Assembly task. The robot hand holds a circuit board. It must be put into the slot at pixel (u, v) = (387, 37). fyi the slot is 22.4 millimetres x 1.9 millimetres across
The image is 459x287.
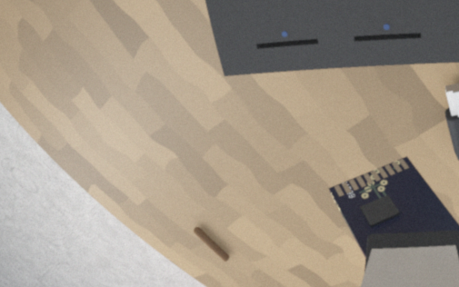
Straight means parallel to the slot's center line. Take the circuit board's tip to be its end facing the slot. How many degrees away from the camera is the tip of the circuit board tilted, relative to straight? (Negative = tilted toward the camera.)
-1.9°
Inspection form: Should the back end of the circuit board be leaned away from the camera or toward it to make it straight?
The back end should be leaned 1.9° toward the camera.
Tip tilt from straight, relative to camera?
1.9° toward the camera.
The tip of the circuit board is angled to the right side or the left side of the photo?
It is angled to the left side.
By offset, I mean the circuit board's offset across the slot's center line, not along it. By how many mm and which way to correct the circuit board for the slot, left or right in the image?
1 mm right
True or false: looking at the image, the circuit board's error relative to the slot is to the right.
False
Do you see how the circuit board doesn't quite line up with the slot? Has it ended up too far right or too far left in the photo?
It's ended up too far left.
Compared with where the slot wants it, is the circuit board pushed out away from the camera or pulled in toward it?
Pushed out
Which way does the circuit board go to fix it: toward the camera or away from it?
Toward the camera, 16 mm.
